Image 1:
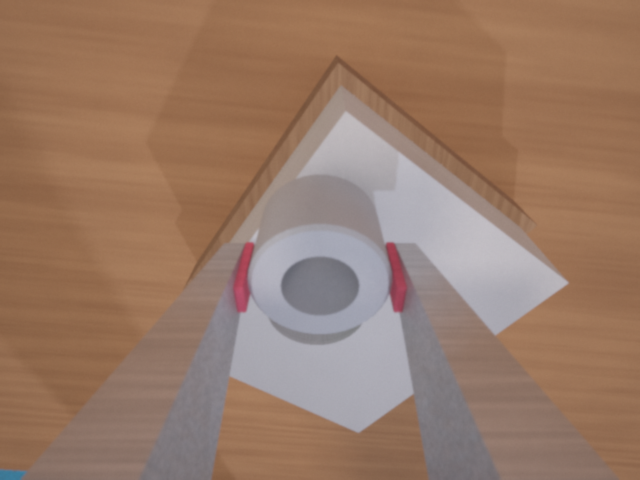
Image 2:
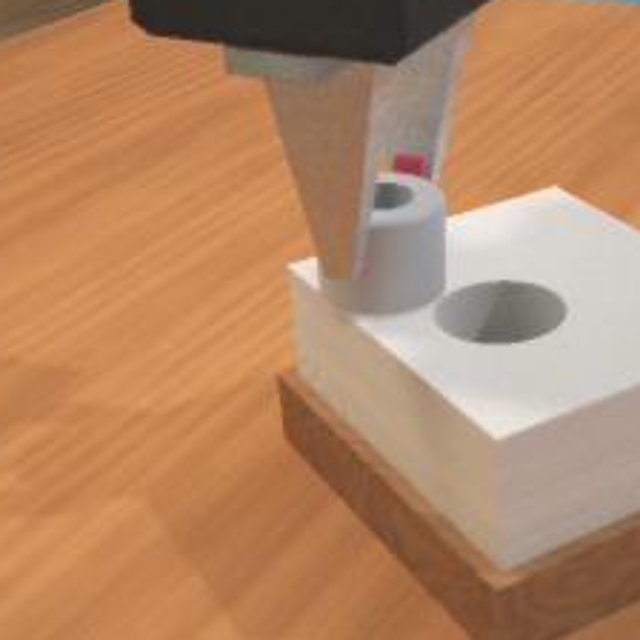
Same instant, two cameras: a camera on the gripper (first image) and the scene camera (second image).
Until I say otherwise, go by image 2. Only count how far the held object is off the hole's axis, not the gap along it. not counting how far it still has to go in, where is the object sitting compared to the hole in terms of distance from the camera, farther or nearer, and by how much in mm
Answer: farther, 13.7 mm

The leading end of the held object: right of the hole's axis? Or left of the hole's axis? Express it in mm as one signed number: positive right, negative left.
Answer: -26.9

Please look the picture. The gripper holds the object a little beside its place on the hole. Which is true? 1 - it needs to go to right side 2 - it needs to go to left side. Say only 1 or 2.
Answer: 1
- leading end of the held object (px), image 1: [320, 228]
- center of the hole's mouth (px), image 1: [316, 310]
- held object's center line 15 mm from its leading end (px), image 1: [320, 264]
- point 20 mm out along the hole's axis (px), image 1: [314, 363]
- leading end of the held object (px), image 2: [382, 284]
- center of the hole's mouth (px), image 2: [500, 311]
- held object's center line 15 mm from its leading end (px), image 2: [380, 226]
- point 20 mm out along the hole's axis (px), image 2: [496, 231]
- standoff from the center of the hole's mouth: 1.7 mm
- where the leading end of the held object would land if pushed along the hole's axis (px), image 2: [382, 291]
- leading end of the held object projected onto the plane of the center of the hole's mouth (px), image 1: [320, 224]
